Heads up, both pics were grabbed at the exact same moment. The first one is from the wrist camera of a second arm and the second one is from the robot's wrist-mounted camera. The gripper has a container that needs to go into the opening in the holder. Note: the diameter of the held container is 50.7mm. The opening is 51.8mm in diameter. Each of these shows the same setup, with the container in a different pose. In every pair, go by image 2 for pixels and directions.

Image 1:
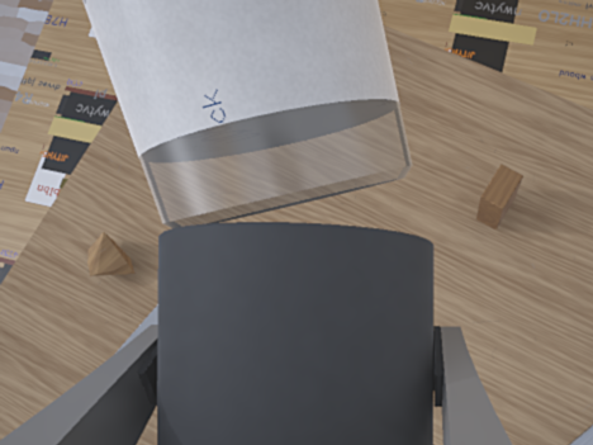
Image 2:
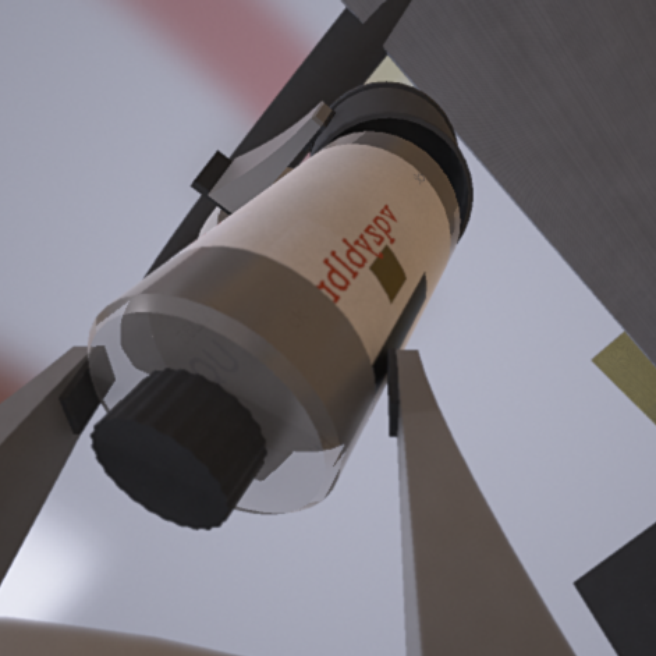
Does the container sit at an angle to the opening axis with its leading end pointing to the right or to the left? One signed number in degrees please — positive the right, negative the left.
20

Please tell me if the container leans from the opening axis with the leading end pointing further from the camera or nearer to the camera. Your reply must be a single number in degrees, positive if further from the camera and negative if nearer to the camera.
-2
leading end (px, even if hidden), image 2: (379, 215)
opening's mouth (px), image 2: (386, 204)
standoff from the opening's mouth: 8.2 mm

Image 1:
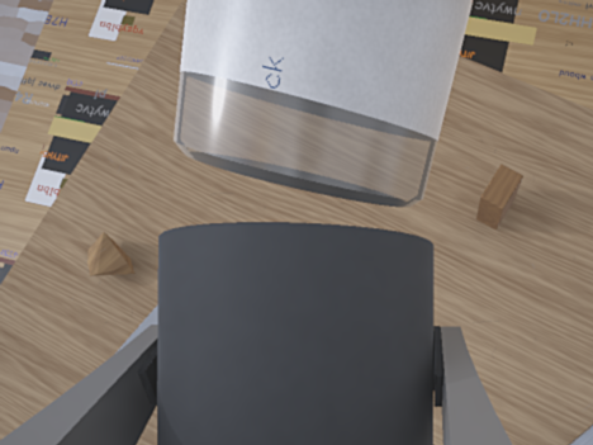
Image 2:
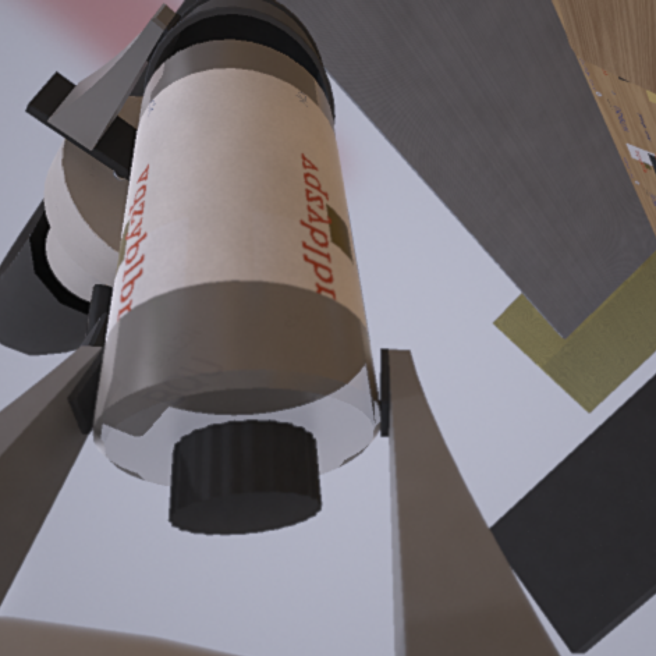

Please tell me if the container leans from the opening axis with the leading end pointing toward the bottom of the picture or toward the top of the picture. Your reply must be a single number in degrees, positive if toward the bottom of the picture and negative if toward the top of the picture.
-21
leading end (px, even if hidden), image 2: (241, 128)
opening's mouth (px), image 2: (242, 115)
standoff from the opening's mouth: 13.7 mm

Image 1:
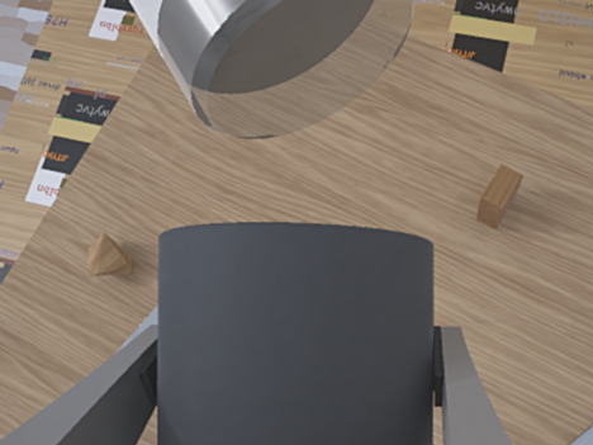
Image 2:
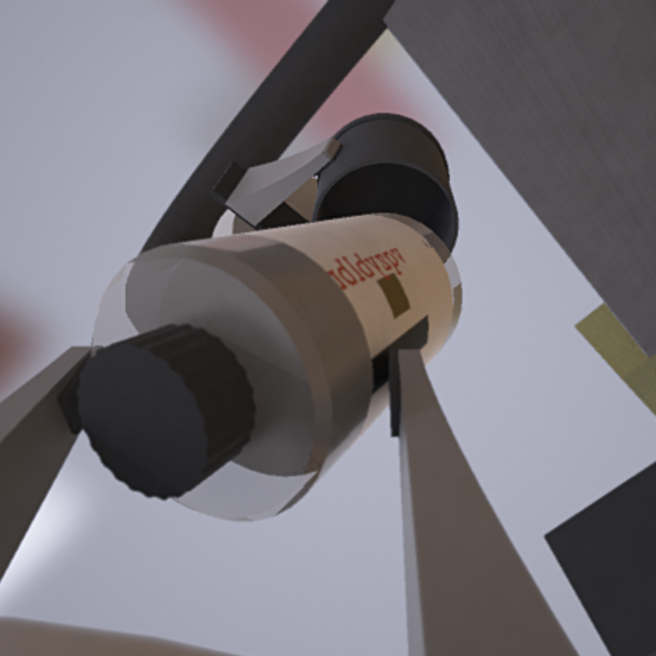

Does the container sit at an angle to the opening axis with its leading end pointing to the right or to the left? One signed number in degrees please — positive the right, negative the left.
21

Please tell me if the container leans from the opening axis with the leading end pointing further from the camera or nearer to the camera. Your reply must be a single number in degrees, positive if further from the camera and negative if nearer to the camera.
23
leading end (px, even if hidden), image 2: (386, 292)
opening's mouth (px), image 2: (385, 231)
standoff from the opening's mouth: 35.6 mm
